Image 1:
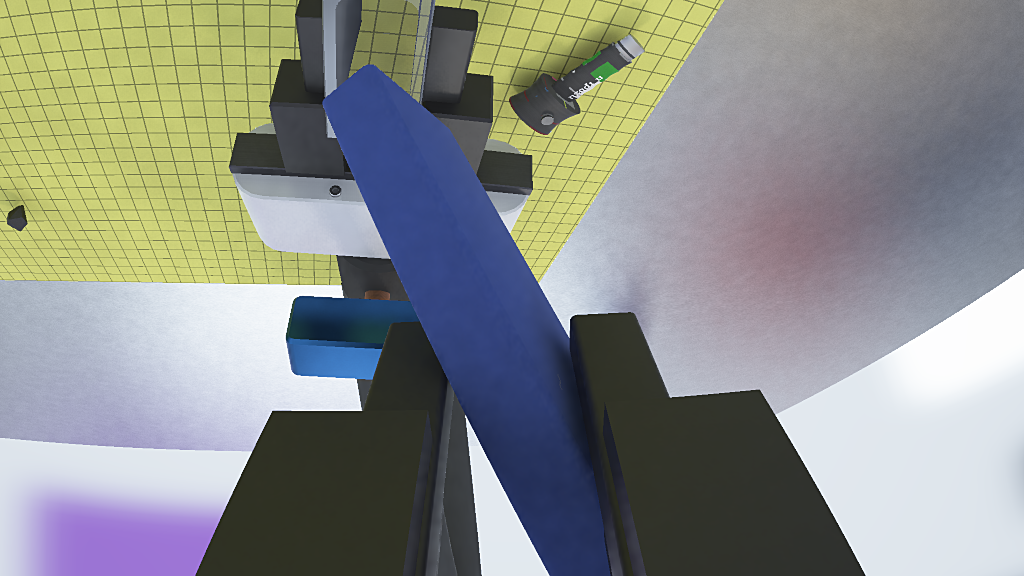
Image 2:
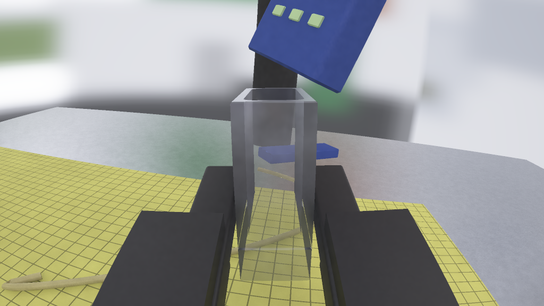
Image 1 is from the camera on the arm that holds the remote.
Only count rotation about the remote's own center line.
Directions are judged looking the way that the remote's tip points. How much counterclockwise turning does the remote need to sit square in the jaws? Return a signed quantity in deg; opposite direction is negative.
-23

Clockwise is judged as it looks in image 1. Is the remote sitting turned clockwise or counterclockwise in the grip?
Counterclockwise
